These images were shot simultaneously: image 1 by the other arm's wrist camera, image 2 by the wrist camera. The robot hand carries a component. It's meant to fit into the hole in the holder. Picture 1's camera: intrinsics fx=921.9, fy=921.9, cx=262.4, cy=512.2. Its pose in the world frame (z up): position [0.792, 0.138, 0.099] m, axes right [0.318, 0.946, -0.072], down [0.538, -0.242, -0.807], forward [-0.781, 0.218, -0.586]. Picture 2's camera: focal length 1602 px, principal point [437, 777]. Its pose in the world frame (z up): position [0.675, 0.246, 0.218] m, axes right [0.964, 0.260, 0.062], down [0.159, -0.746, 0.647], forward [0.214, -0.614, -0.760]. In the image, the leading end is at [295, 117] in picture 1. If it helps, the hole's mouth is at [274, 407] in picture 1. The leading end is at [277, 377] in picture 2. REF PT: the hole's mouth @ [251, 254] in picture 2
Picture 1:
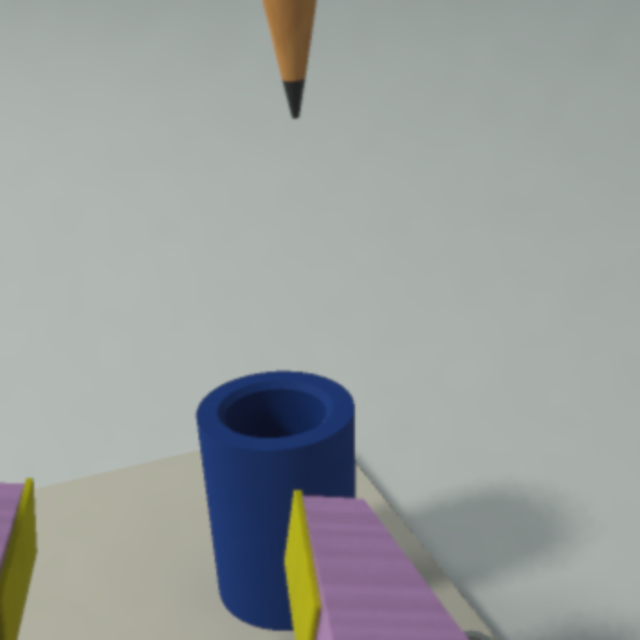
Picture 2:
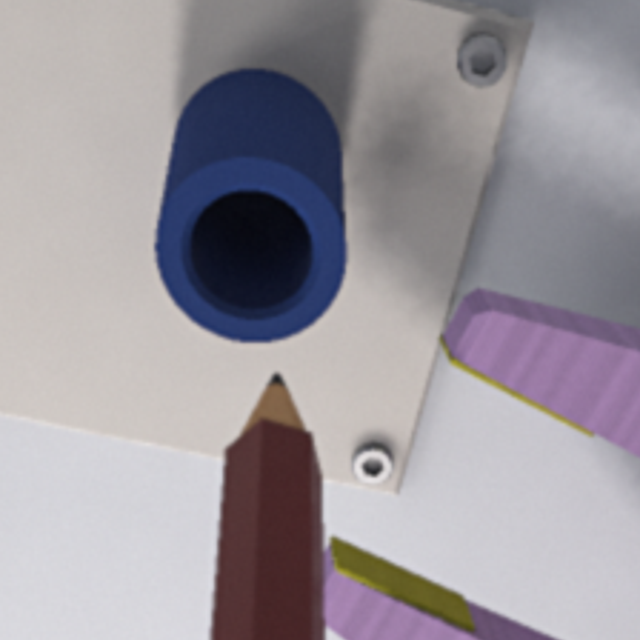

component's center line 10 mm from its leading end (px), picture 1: [290, 19]
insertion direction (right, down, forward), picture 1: [0.07, 0.81, 0.59]
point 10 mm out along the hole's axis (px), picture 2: [249, 289]
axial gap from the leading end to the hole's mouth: 38 mm
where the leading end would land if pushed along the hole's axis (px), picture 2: [281, 225]
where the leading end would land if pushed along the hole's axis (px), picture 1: [309, 410]
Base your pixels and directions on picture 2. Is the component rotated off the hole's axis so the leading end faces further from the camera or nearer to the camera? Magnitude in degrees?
0°
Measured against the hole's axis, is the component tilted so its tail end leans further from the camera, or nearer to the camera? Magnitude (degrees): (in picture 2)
0°
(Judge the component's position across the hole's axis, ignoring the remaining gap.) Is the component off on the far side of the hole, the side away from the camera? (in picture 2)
No
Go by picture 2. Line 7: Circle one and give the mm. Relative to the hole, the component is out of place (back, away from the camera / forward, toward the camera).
Forward, toward the camera, 4 mm
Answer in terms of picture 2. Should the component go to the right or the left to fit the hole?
It should go to the left.
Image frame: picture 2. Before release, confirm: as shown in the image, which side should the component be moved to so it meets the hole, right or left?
Left
